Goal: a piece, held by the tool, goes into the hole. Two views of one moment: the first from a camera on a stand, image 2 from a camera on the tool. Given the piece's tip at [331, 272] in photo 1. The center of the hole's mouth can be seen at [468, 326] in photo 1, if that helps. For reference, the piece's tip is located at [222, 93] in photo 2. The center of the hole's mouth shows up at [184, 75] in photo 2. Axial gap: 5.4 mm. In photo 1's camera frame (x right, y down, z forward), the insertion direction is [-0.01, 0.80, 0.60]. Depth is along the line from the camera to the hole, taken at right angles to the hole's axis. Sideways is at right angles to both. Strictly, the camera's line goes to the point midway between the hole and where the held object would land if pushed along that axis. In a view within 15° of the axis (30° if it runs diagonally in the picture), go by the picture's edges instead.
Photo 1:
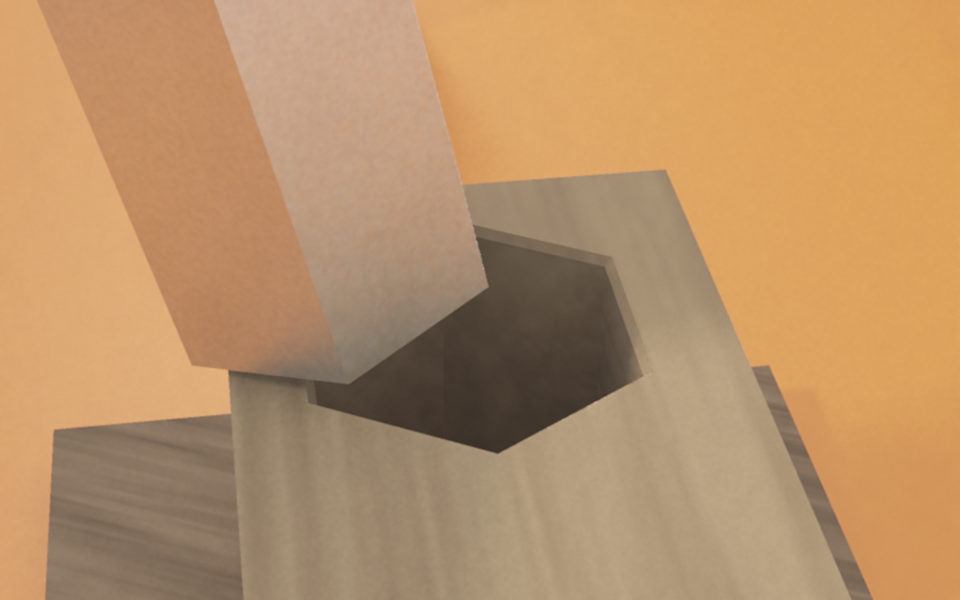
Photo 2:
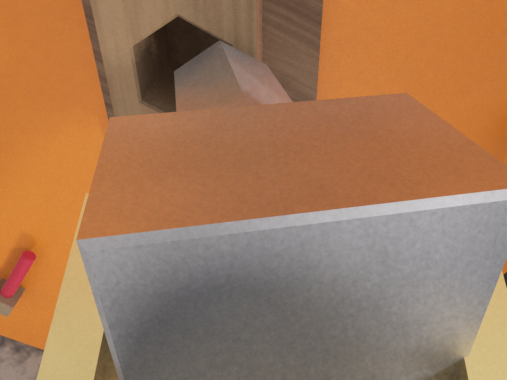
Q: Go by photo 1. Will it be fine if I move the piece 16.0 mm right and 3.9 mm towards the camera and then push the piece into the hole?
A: Not yet. Tilt the piece's back end 12.7° right and 2.9° away from the camera, pivoting on its tip. Then make that move, and guide it straight in.
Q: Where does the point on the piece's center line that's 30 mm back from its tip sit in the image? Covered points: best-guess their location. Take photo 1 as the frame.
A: [260, 62]
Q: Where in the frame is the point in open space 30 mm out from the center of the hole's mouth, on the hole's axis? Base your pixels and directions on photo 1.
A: [470, 107]
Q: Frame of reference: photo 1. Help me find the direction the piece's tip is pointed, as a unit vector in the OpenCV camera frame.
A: [0.21, 0.74, 0.63]
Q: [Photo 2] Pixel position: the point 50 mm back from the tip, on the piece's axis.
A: [241, 152]
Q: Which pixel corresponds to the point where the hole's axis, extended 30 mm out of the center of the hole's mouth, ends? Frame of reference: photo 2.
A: [167, 105]
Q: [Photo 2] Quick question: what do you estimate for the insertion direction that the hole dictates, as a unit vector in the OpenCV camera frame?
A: [0.05, -0.56, 0.83]
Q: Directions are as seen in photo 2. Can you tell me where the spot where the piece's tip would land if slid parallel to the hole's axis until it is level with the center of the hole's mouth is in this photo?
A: [224, 88]
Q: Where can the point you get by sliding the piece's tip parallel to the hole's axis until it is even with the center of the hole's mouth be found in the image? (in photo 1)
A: [333, 308]
